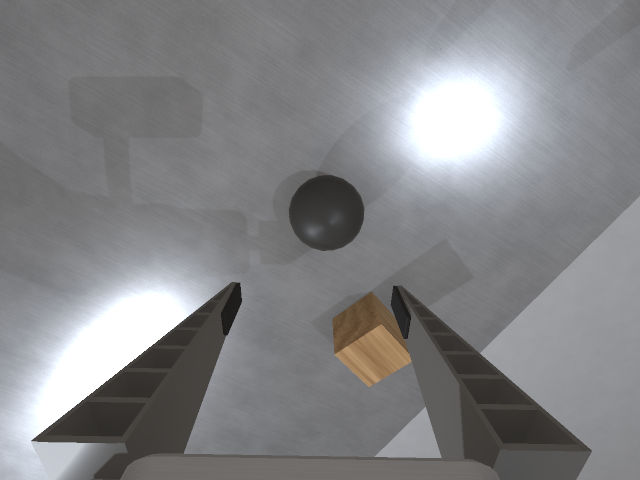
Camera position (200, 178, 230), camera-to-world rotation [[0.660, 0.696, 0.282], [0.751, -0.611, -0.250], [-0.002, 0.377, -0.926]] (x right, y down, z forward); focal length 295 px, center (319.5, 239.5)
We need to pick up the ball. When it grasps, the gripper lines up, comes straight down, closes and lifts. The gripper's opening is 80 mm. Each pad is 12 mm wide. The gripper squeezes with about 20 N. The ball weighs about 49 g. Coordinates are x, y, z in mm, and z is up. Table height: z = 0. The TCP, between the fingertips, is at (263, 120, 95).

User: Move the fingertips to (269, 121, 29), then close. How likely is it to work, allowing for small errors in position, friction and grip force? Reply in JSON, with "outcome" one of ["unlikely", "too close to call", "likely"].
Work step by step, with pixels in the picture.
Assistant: Open fingertips: (270, 248) and (377, 250)
Their height above the table: 29 mm
Way in: clear.
The fingers overlap it by 14 mm from their tips.
They only catch its edge, so the first finger pushes it aside.
Answer: {"outcome": "unlikely"}

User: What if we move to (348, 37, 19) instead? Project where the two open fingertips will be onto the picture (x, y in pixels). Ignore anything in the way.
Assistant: (268, 357) and (355, 359)

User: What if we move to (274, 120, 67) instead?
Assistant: (265, 278) and (391, 281)

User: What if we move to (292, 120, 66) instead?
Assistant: (285, 296) and (408, 299)

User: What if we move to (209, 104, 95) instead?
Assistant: (138, 238) and (300, 241)

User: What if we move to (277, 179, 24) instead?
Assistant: (337, 203) and (447, 206)

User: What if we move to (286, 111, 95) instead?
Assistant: (260, 326) and (403, 329)

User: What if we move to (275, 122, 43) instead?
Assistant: (274, 260) and (388, 263)
